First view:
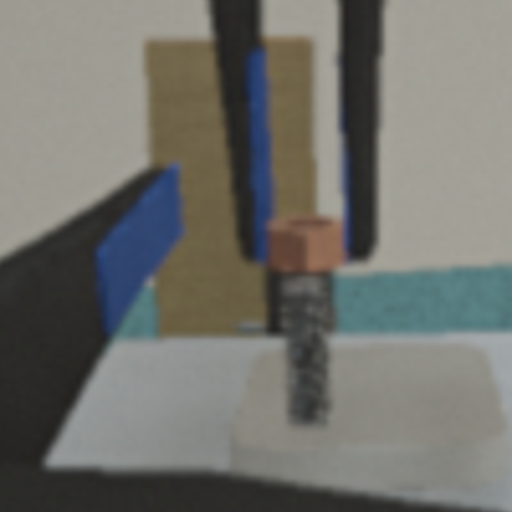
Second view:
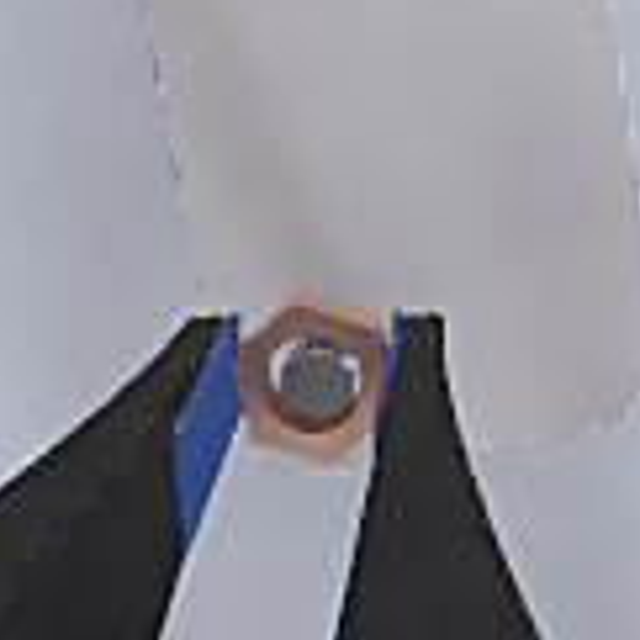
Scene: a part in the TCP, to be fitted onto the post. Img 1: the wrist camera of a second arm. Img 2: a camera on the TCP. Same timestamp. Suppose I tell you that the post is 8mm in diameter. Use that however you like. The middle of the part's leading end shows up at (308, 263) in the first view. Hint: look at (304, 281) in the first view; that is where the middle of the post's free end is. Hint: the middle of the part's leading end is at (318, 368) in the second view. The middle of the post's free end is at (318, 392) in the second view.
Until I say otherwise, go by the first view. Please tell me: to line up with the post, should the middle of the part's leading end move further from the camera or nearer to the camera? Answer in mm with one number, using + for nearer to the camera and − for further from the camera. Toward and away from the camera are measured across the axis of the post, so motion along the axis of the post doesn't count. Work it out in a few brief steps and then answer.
The first view: leading end at (308, 263), post at (304, 281)
The second view: leading end at (318, 368), post at (318, 392)
Let g be the gap along the axis, d the offset away from the first view's camera, and s the offset to the right in the first view
s ≈ 0.9 mm
In the first view it looks 3.1 mm out along the axis: 0.98 g + 0.21 d = 3.1
In the second view it looks -2.0 mm out along the axis: 0.21 g - 0.78 d - 0.58 s = -2.0
Solving: g = 2.6 mm, d = 2.6 mm
=> 2.6
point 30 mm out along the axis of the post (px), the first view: (299, 101)
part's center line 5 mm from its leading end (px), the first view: (307, 233)
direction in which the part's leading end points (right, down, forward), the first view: [0.01, 0.98, 0.19]
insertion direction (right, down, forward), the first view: [0.00, 0.99, 0.16]
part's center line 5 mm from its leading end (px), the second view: (314, 380)
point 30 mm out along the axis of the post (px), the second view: (286, 469)
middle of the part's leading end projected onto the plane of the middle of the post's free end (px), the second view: (320, 362)
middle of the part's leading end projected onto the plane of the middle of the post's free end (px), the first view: (309, 278)
